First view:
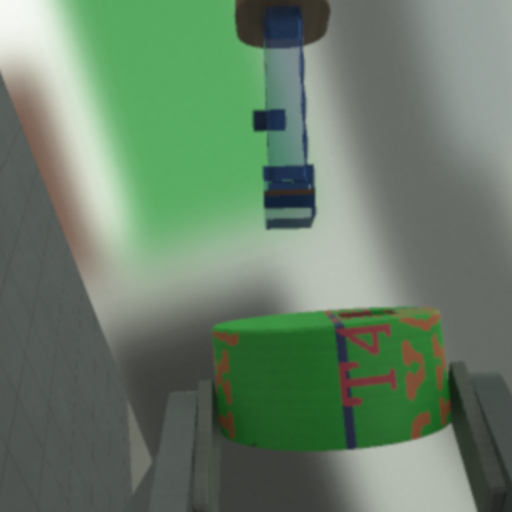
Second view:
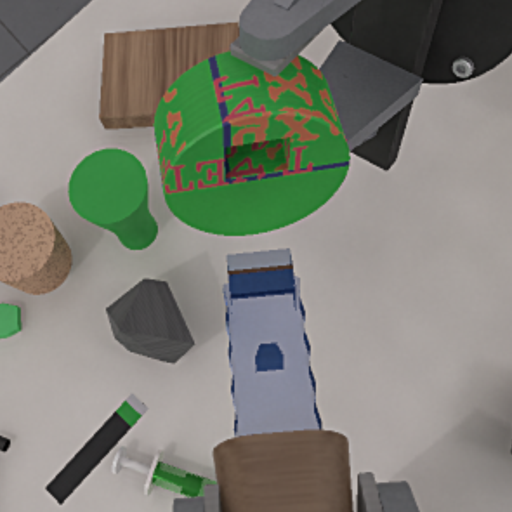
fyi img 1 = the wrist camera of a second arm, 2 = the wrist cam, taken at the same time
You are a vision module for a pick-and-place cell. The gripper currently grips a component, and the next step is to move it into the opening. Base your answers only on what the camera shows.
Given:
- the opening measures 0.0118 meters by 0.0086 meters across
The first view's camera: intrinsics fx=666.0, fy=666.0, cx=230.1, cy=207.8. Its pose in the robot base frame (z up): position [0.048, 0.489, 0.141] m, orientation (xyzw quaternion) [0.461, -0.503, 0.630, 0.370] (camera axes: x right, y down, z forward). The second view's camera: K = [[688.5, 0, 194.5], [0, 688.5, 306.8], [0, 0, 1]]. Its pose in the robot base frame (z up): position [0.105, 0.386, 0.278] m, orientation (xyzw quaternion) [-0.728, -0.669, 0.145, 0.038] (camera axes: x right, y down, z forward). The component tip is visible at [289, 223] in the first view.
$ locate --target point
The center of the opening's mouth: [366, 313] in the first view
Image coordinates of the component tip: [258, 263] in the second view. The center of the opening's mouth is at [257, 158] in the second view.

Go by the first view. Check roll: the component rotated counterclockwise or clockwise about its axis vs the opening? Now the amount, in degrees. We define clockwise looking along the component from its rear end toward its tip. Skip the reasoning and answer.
2 deg counterclockwise
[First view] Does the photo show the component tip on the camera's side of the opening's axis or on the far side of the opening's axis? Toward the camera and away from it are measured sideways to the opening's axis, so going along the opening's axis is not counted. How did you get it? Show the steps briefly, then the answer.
The first view: tip at [289, 223], opening at [366, 313]
The second view: tip at [258, 263], opening at [257, 158]
Let g be the gap along the axis, d the offset away from the first view's camera, and s the offset to the right in the first view
s ≈ -10.9 mm
In the first view it looks 15.5 mm out along the axis: 1.0 g + 0.07 d = 15.5
In the second view it looks -4.2 mm across the axis (right is positive): -0.98 d + 0.22 s = -4.2
Solving: g = 15.4 mm, d = 1.8 mm
=> far side
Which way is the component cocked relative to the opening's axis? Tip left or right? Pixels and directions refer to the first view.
left
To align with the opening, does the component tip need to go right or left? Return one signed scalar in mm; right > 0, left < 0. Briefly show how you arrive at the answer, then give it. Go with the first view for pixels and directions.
Tip at [289, 223], opening at [366, 313]
Gap along the axis ≈ 15.5 mm
Pushed straight in, it lands at [298, 317]
Its miss has a component of 68.3 px left
Scale that way ≈ 6.28 px/mm
Offset = 68.3 / 6.28 = 10.9 mm
=> 10.9
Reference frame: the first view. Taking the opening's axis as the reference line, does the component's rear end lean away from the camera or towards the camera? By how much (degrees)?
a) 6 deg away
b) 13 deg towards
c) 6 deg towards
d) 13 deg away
a
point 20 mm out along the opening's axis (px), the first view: [353, 188]
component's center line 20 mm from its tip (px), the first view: [285, 108]
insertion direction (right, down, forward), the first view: [0.08, 0.99, -0.10]
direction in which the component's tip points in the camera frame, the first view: [0.02, 0.98, -0.19]
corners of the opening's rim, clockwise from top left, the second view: [224, 147], [291, 136], [288, 168], [225, 178]
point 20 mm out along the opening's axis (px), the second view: [279, 250]
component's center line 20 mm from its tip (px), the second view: [269, 361]
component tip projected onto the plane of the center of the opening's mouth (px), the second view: [244, 197]
